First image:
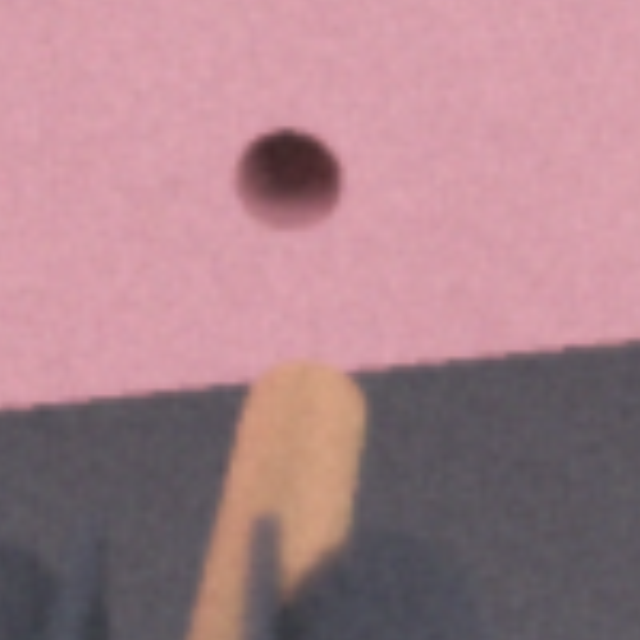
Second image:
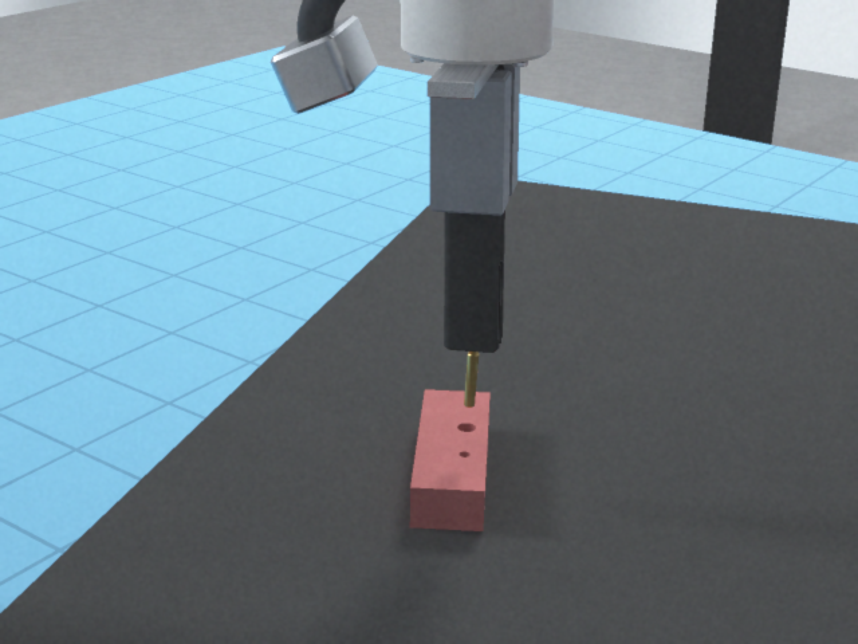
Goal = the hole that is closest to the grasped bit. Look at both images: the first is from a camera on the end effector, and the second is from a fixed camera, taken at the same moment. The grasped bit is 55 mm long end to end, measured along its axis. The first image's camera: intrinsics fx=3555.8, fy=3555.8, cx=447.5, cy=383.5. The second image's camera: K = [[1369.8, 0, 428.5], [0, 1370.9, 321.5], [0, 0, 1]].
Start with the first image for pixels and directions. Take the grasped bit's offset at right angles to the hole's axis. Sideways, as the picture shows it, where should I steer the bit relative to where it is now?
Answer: Further left

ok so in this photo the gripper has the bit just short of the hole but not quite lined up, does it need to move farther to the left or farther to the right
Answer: farther to the left

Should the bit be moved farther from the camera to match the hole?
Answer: No

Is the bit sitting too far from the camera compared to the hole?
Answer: Yes

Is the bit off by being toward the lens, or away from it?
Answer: Away from the lens, 0.7 mm.

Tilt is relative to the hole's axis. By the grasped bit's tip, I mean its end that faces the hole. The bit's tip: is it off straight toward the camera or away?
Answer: Toward, by 3°.
